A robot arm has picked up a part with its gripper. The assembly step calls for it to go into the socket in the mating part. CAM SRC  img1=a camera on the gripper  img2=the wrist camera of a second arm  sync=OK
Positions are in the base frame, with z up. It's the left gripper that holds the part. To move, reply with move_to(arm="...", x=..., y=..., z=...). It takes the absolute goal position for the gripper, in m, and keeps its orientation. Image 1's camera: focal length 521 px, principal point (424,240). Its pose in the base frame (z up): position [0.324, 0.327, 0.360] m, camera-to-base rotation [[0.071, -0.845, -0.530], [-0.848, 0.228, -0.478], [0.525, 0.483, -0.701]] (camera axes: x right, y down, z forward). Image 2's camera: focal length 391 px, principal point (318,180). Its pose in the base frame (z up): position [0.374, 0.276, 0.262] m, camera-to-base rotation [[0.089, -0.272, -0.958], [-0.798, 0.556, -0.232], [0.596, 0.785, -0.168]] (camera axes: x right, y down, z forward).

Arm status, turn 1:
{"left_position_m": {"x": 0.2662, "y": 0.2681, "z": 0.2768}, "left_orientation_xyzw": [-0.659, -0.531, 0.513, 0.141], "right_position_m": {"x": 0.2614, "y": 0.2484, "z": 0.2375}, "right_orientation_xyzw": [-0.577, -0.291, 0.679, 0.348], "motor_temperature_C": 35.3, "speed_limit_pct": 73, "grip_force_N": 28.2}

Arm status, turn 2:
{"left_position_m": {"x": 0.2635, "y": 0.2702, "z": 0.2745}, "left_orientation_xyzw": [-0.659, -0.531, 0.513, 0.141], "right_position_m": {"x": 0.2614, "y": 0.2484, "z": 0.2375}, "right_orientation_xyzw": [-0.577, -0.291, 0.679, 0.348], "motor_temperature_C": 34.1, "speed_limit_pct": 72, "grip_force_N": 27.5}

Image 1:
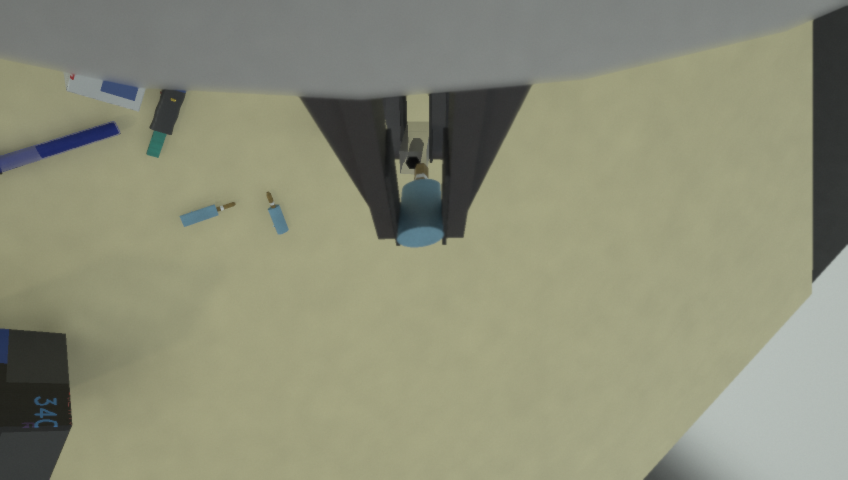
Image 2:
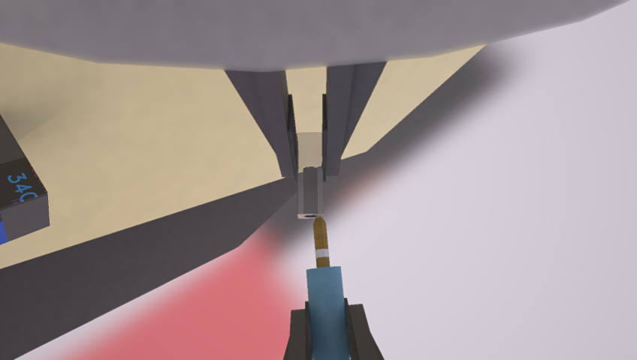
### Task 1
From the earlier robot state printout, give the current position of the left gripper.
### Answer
{"x": 0.2635, "y": 0.2702, "z": 0.2745}
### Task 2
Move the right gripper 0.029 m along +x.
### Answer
move_to(arm="right", x=0.2904, y=0.2484, z=0.2375)
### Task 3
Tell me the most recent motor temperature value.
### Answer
34.1 C
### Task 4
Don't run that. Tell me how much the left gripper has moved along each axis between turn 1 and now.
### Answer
{"x": -0.0027, "y": 0.0021, "z": -0.0023}
